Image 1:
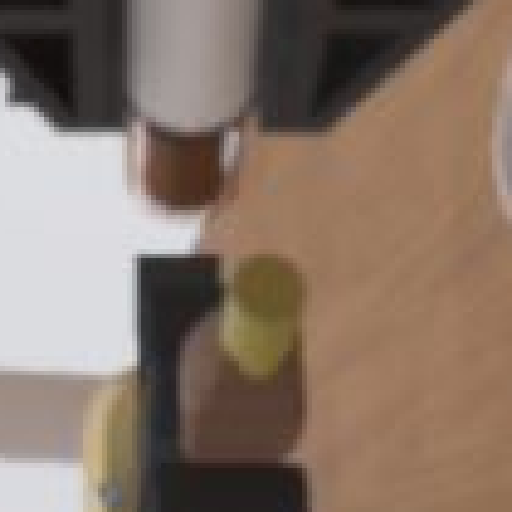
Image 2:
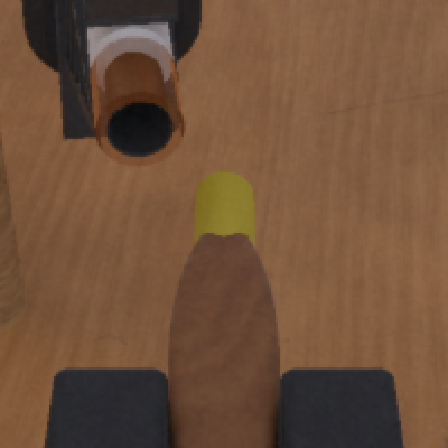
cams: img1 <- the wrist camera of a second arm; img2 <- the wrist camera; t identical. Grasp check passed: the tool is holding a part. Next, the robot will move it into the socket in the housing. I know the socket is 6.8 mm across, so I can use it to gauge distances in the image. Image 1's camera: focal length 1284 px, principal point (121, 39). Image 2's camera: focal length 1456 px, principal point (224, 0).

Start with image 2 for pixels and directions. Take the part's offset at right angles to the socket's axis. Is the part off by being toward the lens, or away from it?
Away from the lens, 7.9 mm.
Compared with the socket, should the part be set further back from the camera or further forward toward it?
Further forward
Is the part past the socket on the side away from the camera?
Yes
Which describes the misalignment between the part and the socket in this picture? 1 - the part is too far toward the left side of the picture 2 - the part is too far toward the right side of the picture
2
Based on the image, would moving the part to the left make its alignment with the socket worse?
No
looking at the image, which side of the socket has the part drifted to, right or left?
right
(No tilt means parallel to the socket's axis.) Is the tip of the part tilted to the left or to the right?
The tip is tilted to the right.
